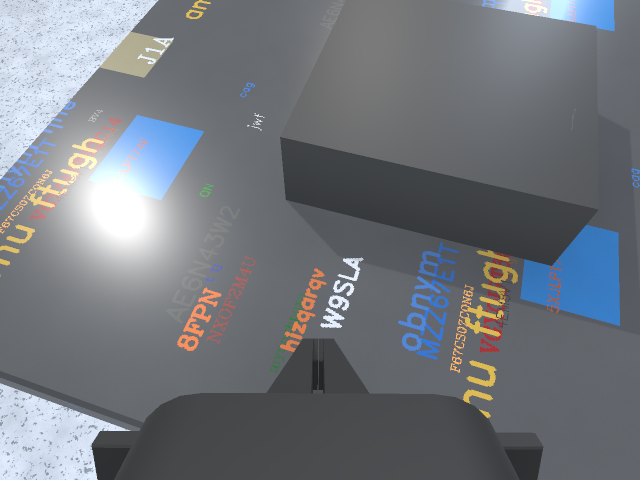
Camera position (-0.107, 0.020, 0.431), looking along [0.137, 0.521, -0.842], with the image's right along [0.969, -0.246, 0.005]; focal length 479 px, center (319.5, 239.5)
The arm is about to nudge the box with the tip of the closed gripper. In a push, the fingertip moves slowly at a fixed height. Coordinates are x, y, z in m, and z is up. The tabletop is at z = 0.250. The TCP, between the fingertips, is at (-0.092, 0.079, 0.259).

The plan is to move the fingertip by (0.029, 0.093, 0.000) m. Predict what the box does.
It slides, and turns clockwise by about 15° (seen from above).
